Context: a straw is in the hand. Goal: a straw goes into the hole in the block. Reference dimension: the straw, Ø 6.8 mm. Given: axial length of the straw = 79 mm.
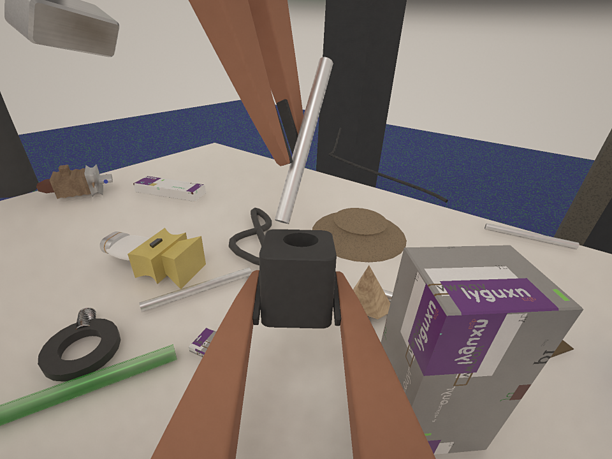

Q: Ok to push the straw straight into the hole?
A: Not yet. Swing the straw's rear end 14 deg left and 28 deg towards the camera, pivoting on its tip. Shift the straw 8.6 mm right. Then guide it straight in.
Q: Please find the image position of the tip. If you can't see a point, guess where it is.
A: (281, 221)
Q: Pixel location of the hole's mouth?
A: (300, 239)
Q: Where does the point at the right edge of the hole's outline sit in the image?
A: (318, 239)
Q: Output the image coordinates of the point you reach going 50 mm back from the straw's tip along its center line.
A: (310, 118)
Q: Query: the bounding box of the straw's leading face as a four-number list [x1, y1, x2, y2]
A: [274, 219, 289, 223]
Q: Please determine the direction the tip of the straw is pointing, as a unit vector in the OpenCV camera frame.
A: [-0.26, 0.96, -0.12]
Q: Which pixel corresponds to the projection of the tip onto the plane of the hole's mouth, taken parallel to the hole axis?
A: (281, 238)
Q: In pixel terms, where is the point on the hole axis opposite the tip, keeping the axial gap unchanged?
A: (301, 222)
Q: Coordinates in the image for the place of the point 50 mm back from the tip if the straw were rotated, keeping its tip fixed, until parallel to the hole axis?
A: (281, 100)
